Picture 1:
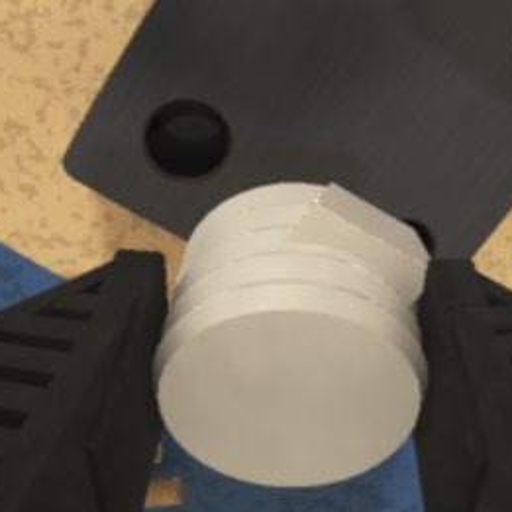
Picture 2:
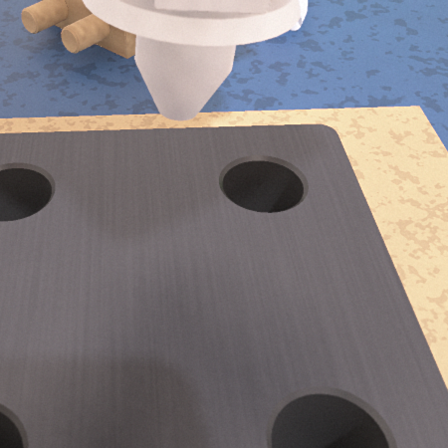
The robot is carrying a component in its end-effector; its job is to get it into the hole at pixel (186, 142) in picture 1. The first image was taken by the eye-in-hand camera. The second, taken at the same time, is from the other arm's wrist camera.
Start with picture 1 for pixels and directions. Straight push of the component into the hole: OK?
No. Tilt the component's rear end 5 degrees right, pivoting on its tip. Move the component 17.2 mm left and 3.1 mm towards the camera. Then guide it straight in.
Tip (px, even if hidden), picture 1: (296, 216)
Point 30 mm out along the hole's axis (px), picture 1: (172, 233)
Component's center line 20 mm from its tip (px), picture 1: (293, 295)
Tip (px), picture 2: (178, 110)
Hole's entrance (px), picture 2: (263, 182)
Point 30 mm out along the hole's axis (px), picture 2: (289, 22)
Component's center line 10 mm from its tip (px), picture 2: (185, 46)
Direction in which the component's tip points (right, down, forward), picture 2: [-0.06, 0.74, 0.67]
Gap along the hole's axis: 20.0 mm
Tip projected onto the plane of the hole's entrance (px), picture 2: (174, 210)
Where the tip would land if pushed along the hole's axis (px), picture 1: (287, 158)
